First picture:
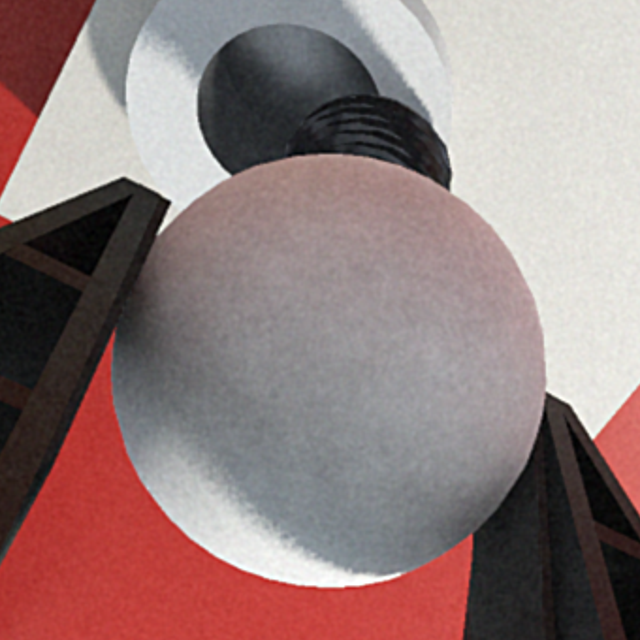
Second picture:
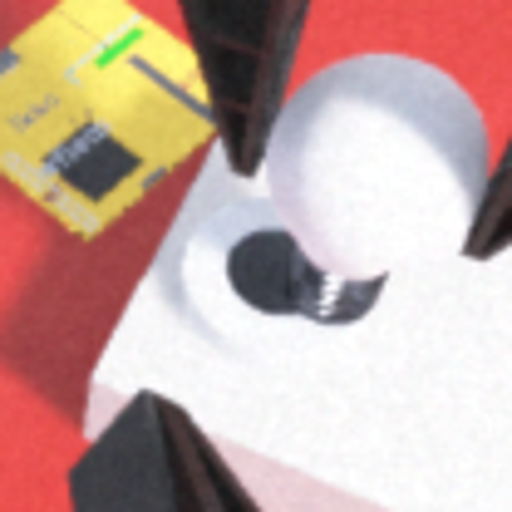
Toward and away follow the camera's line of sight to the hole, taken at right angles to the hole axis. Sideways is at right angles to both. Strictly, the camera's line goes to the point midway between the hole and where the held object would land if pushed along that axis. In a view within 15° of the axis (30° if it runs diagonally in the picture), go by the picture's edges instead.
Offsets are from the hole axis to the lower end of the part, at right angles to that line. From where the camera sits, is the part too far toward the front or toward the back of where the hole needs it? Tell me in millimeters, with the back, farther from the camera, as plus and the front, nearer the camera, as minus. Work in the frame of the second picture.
-1 mm
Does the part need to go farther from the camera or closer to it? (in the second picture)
Farther from the camera, by 1 mm.
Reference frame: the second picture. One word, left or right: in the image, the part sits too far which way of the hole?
right
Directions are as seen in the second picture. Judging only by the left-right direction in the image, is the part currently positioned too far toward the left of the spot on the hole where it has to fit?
No
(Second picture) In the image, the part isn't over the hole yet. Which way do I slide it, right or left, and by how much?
Left, 9 mm
